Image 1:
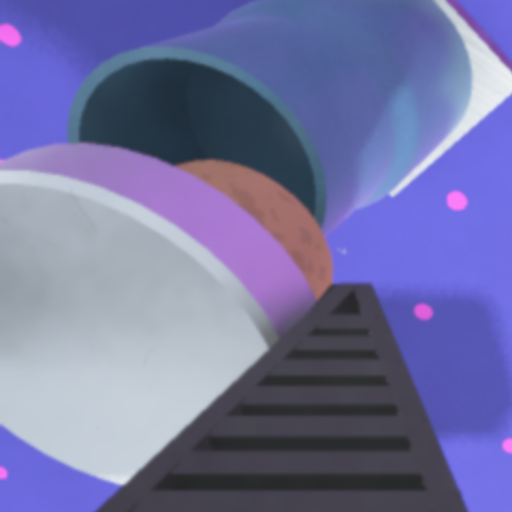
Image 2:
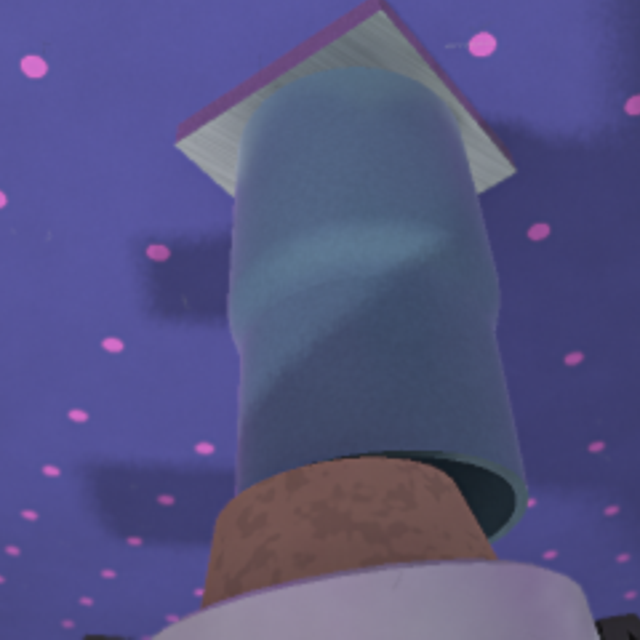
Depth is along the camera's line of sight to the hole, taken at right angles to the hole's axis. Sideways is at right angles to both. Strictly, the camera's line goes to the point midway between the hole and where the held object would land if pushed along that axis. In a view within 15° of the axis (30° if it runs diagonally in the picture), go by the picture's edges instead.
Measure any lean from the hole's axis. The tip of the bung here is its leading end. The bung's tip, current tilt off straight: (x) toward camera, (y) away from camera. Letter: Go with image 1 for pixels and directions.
x
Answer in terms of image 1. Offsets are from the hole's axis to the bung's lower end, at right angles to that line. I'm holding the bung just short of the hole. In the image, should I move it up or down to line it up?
up
